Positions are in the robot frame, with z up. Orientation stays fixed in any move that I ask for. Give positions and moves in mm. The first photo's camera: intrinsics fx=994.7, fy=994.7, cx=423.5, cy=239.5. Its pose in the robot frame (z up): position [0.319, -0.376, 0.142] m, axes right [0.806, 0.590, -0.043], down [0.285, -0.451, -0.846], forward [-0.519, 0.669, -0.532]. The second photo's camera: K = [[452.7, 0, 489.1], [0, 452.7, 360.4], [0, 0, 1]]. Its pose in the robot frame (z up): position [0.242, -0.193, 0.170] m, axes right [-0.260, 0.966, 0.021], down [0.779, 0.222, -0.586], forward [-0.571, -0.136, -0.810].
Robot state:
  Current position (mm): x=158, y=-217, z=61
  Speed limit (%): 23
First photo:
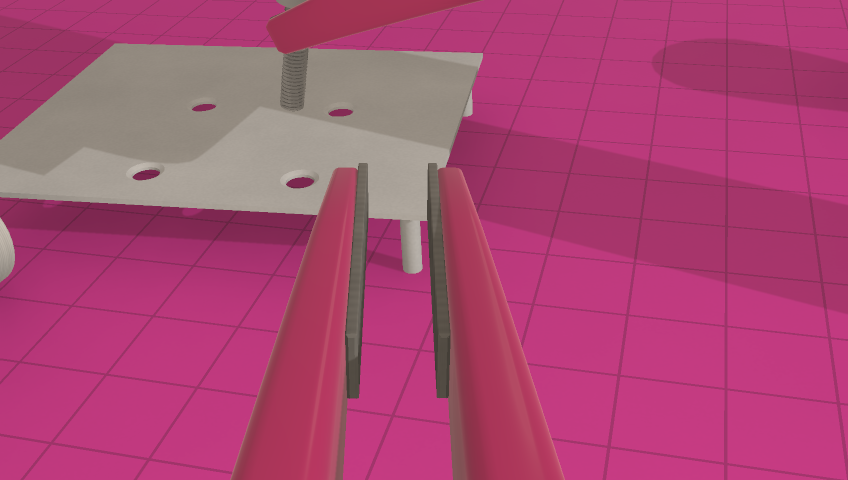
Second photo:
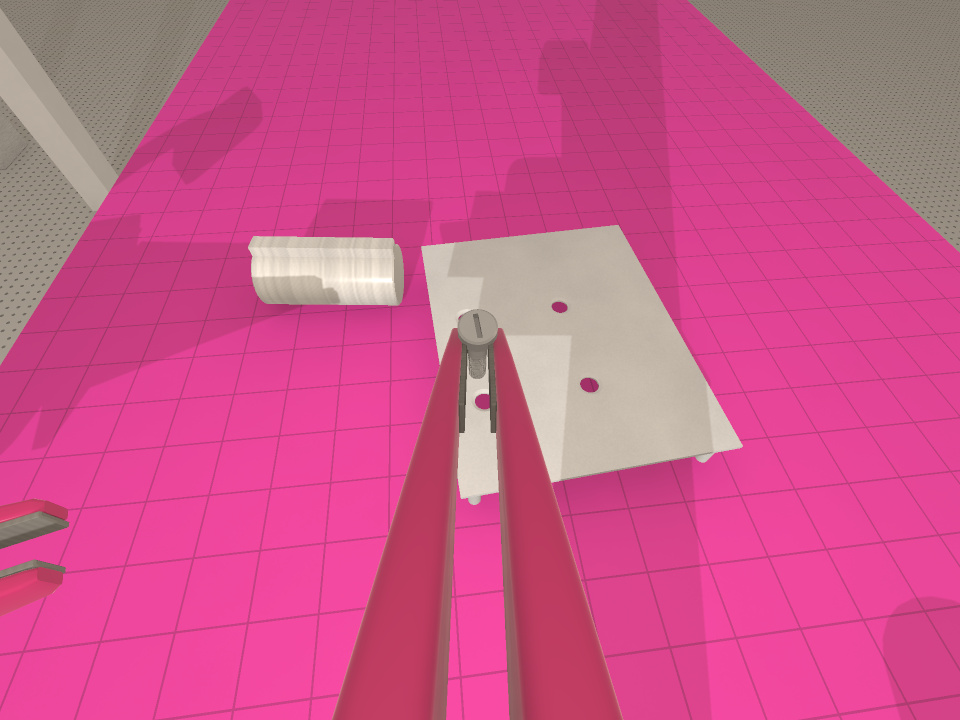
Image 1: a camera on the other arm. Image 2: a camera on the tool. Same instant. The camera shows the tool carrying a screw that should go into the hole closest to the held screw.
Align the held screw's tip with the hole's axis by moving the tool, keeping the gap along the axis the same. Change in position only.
x=-3, y=2, z=0
